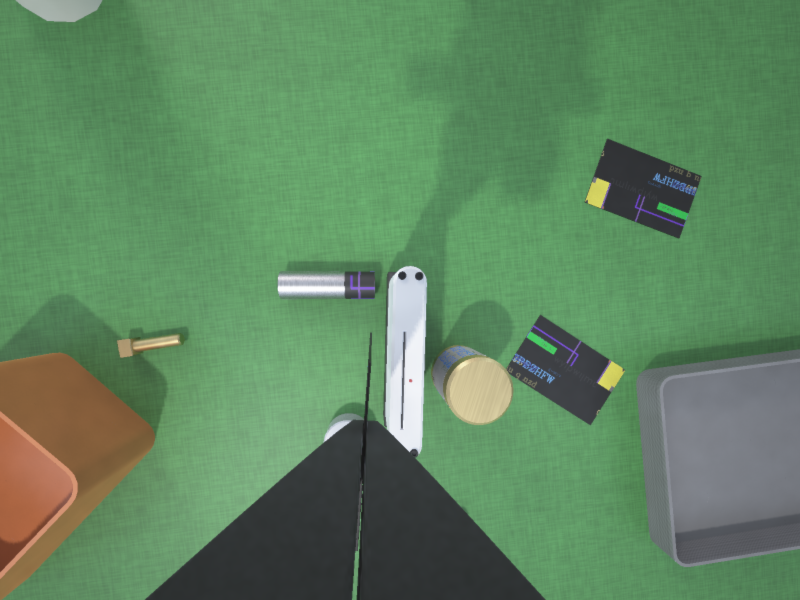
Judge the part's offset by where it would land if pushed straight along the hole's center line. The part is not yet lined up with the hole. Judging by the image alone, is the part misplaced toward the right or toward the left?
Toward the left
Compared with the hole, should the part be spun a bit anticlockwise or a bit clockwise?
anticlockwise
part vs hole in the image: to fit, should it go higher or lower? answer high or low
low
